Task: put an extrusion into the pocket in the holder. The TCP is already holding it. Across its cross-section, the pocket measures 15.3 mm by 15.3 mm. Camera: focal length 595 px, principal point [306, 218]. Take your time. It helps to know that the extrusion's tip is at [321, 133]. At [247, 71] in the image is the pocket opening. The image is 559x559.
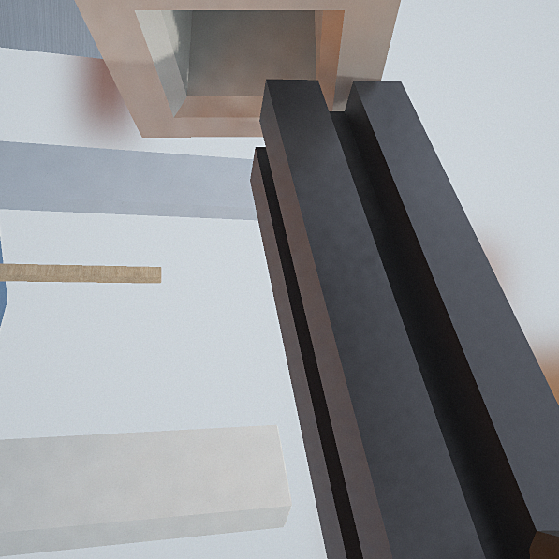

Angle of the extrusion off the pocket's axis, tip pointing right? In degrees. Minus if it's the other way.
-10

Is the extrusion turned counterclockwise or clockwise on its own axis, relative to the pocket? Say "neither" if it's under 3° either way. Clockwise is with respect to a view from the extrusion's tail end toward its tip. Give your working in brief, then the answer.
Across its tip, its midline runs from [257, 134] to [382, 133]
Matched to the pocket, that would run from [257, 143] to [384, 123]
So it's rolled about 11° clockwise
Answer: Clockwise

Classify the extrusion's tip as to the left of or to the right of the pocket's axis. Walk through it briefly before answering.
Tip at [321, 133], pocket at [247, 71]
Gap along the axis ≈ 3.6 mm
Pushed straight in, it lands at [320, 106]
Its miss has a component of 72.9 px right
Scale that way ≈ 9.03 px/mm
Offset = 72.9 / 9.03 = 8.1 mm
Answer: Right

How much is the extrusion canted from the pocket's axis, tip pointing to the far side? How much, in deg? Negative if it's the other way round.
18

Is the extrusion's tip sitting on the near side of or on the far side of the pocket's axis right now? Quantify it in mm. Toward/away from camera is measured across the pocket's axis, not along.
7.1 mm to the far side

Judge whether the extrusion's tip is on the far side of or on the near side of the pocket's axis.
Far side
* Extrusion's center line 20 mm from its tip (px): [368, 278]
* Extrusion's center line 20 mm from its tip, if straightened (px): [327, 306]
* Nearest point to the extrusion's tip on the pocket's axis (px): [246, 100]
